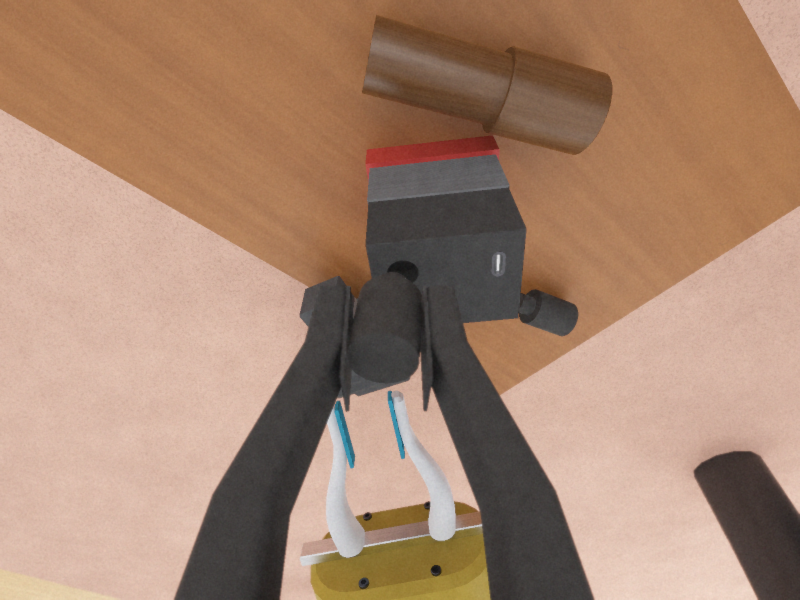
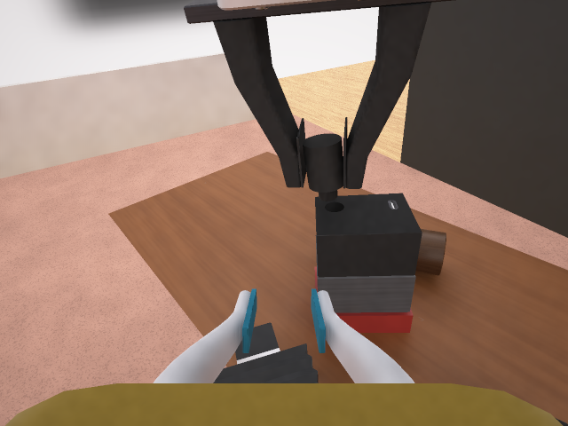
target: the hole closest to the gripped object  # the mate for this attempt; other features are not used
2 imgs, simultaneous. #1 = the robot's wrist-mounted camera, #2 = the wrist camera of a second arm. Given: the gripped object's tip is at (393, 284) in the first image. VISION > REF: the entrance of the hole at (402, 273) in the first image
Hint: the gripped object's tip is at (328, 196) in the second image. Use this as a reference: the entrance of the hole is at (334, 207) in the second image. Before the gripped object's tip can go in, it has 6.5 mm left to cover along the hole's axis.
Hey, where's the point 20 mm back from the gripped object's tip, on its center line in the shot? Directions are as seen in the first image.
(387, 325)
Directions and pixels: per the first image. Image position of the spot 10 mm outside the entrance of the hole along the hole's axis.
(403, 292)
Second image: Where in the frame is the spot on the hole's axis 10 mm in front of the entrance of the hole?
(334, 191)
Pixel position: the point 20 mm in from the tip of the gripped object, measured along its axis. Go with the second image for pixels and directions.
(324, 164)
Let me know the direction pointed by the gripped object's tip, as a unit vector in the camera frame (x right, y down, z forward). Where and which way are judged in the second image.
[0.17, 0.84, 0.51]
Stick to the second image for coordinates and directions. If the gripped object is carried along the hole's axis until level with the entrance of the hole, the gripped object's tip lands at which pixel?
(328, 206)
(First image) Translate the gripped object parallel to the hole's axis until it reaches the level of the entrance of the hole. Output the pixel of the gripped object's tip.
(392, 272)
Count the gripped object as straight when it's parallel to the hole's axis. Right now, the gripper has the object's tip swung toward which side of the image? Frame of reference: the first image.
Right
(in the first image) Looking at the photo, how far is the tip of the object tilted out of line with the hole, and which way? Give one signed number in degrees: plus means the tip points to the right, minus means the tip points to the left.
5.2°
